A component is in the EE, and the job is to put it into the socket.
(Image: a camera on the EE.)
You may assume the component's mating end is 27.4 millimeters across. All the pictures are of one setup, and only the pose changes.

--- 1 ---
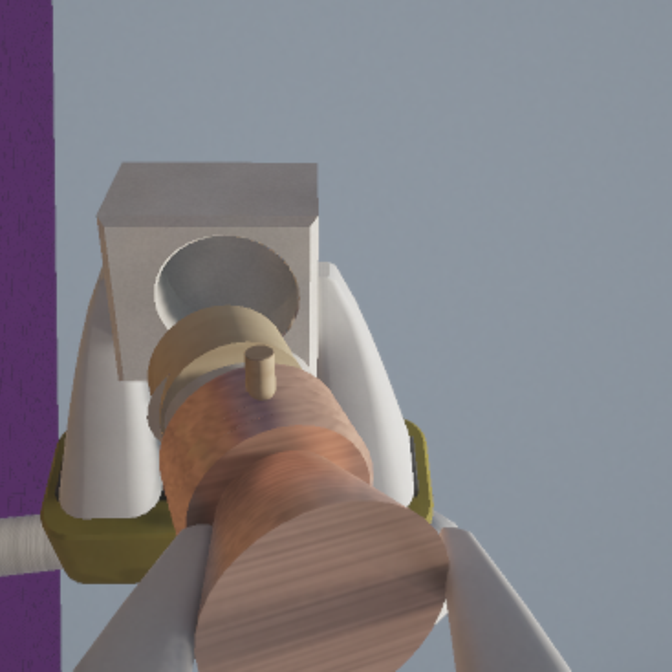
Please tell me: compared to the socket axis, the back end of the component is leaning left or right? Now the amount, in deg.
16.9 degrees right
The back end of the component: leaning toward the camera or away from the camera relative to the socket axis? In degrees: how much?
9.9 degrees toward
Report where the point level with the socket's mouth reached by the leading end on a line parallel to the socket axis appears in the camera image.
[227, 299]

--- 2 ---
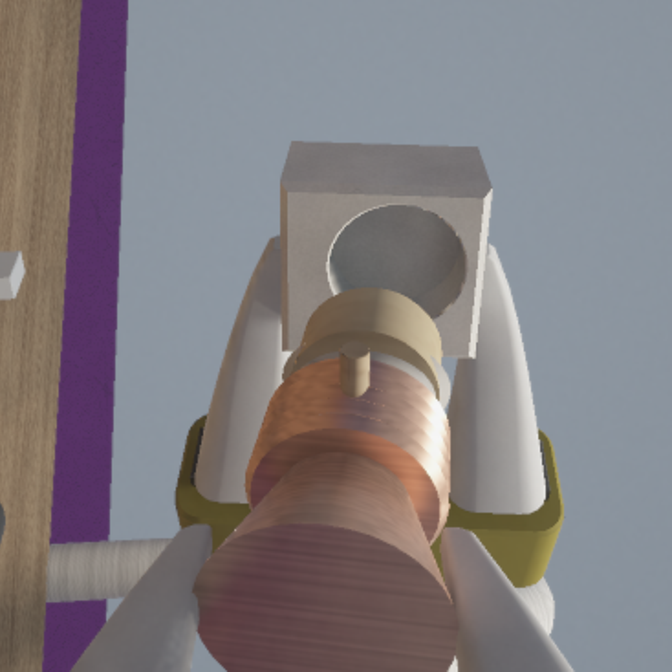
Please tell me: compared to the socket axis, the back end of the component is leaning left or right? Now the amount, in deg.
5.5 degrees left
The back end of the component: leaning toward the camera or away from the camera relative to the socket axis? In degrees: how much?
1.0 degrees away
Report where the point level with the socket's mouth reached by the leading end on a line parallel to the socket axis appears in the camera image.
[372, 277]

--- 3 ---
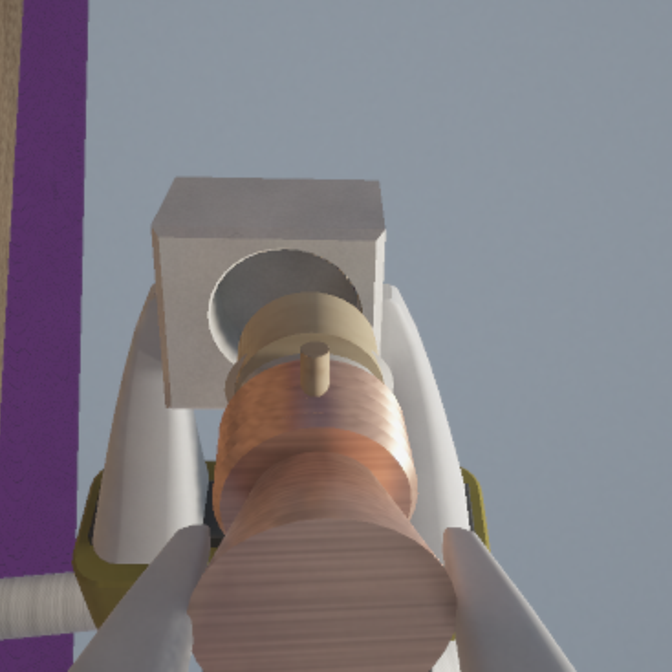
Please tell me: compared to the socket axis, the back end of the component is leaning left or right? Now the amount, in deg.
3.7 degrees right
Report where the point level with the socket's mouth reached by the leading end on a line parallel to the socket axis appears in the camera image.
[308, 327]

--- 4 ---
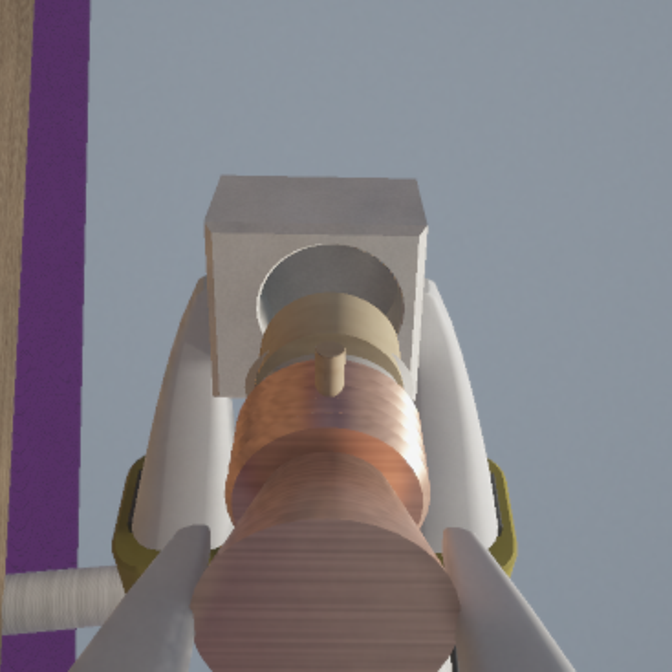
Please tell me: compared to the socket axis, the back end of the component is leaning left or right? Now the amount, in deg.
0.0 degrees
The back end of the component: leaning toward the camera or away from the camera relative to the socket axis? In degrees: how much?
0.0 degrees
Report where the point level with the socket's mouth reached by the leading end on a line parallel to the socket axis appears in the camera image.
[330, 310]

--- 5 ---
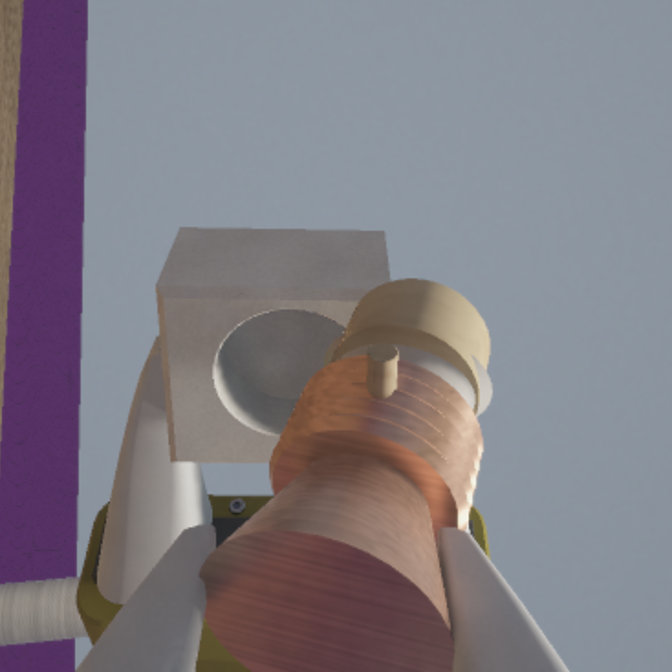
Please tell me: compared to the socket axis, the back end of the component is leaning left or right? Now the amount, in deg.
16.4 degrees left
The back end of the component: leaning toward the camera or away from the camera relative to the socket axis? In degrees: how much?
4.4 degrees away
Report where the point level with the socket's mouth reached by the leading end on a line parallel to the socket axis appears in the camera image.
[418, 322]
